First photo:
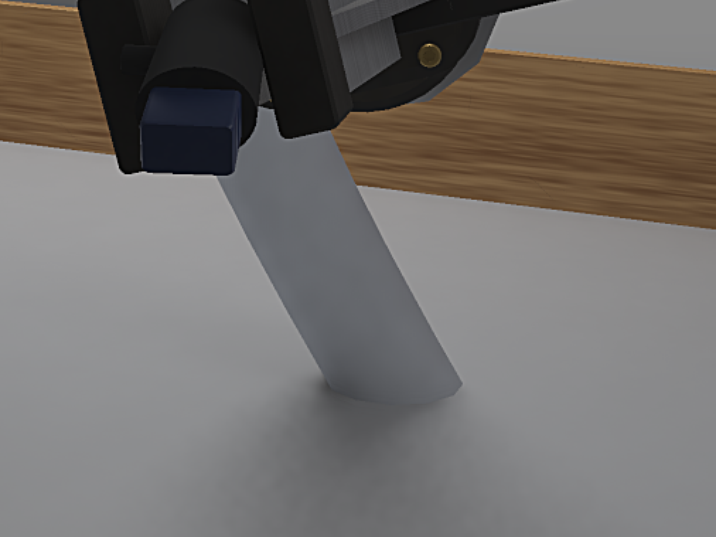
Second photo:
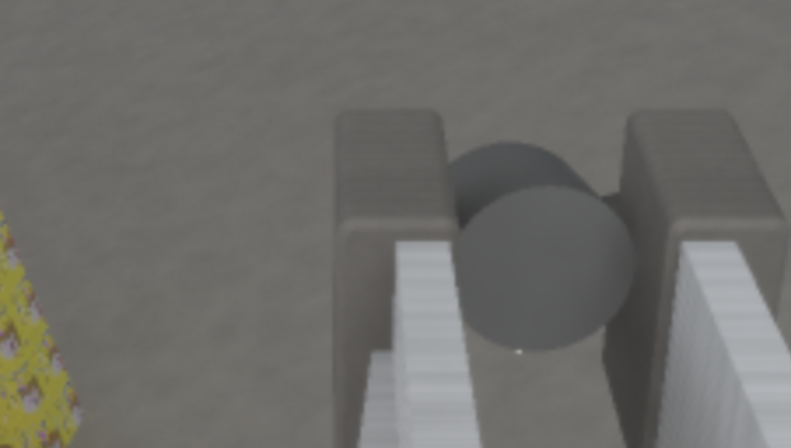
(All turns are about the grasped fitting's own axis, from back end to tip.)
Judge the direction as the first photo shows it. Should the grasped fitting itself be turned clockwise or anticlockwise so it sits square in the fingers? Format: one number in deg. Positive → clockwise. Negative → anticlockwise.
-16.9

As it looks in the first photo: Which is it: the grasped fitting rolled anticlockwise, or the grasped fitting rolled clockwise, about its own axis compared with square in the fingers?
clockwise

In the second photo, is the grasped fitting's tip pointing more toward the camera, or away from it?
away

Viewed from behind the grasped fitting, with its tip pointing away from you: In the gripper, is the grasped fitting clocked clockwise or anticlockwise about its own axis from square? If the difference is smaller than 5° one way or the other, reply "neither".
anticlockwise

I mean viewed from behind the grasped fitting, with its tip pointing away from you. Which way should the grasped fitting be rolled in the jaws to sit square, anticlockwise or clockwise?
clockwise
